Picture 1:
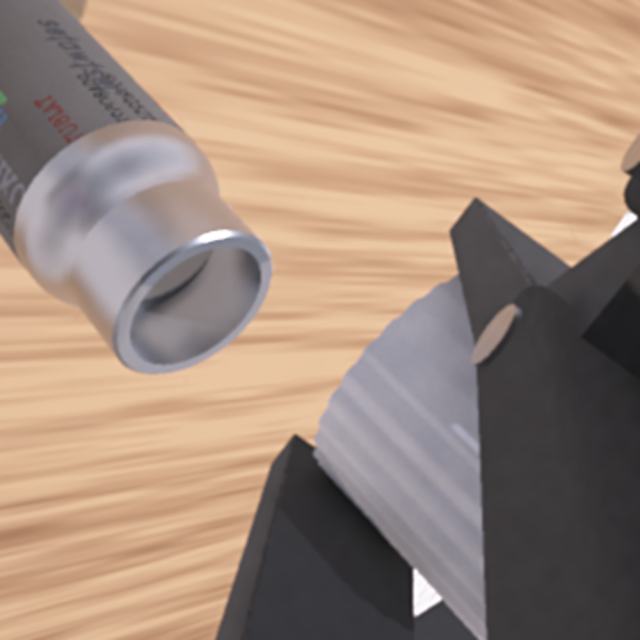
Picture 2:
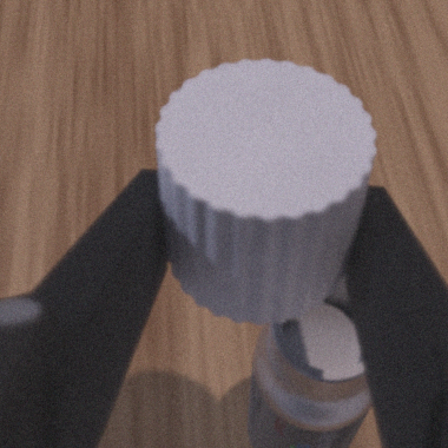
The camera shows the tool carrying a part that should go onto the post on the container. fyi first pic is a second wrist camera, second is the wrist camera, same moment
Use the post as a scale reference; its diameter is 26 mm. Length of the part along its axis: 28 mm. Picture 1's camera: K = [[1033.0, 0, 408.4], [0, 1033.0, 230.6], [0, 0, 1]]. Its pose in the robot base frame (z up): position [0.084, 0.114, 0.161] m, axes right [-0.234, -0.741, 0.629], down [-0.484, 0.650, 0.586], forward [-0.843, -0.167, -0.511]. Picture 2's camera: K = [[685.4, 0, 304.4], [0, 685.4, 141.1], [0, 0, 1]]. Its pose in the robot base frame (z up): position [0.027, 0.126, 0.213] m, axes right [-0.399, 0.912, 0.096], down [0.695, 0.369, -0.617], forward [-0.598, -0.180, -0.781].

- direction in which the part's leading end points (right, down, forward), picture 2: [-0.09, 0.68, 0.73]
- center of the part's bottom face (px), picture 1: x=415, y=370
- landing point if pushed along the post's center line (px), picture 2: x=252, y=320

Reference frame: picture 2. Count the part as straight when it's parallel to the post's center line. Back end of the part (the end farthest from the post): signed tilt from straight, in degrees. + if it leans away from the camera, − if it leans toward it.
5°
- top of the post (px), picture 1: x=198, y=307

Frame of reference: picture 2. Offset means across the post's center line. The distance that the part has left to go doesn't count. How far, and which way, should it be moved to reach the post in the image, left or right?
17 mm right

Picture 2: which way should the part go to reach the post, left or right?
right
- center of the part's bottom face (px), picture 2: x=259, y=241
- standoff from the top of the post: 33 mm
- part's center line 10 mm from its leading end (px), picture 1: x=473, y=425
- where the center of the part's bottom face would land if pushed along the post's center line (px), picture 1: x=263, y=212
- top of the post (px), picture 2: x=330, y=322

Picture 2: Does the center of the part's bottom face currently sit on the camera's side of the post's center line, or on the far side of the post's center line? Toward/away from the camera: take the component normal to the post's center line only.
camera's side

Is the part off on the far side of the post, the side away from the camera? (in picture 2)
No
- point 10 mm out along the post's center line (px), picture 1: x=236, y=352
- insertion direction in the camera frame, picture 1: [-0.63, -0.59, 0.51]
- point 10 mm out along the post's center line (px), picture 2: x=336, y=302
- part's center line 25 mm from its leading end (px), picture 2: x=266, y=145
